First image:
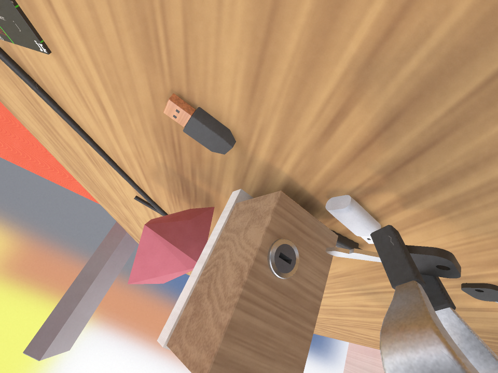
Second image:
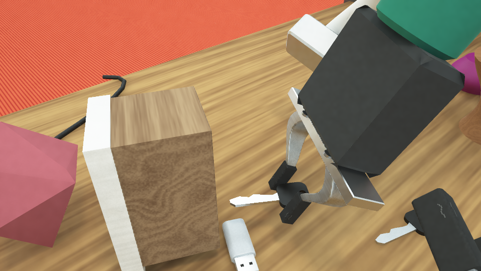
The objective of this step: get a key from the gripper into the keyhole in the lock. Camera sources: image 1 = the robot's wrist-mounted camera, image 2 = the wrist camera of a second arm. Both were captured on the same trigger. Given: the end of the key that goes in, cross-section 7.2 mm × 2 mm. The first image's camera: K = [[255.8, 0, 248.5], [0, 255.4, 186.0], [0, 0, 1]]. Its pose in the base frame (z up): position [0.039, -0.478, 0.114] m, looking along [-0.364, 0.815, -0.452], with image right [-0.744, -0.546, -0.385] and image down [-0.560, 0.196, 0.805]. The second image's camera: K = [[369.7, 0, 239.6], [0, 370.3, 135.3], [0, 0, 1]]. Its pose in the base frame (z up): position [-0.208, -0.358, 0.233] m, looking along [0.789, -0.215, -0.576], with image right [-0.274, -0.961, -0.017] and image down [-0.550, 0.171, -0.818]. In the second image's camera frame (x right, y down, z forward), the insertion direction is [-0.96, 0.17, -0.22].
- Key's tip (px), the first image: (327, 250)
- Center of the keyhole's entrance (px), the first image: (285, 258)
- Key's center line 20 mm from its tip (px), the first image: (369, 255)
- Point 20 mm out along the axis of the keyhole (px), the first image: (318, 260)
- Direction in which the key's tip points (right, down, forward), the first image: [-0.65, 0.09, 0.76]
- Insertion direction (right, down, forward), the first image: [-0.55, 0.20, 0.81]
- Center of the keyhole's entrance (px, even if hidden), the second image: (209, 176)
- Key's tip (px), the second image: (229, 202)
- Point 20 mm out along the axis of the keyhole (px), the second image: (240, 169)
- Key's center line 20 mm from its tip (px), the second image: (262, 198)
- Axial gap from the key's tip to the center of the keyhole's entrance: 9.3 mm
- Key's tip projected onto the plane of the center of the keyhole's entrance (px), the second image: (215, 205)
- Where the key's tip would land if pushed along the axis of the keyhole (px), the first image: (312, 250)
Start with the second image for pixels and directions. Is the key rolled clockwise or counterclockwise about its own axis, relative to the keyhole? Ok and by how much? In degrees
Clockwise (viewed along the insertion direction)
Counterclockwise, 1°
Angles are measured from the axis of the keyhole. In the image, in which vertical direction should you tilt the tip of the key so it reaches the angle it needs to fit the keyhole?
Down
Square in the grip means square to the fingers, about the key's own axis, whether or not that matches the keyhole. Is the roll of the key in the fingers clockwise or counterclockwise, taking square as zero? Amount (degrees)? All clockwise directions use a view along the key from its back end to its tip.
Clockwise, 4°
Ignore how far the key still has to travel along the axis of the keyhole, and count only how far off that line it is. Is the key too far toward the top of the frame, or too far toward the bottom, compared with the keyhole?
Too far toward the bottom
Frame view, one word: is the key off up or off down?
down
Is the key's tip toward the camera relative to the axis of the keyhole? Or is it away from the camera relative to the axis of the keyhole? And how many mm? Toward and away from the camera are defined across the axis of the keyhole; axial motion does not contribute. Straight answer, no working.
Toward, 2.6 mm
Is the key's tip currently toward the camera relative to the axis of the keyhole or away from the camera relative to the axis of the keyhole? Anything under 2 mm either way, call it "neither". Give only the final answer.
Toward
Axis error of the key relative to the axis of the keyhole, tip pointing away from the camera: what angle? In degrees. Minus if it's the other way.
7
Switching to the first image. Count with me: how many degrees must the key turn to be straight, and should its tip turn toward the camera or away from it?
8 degrees, away from the camera.
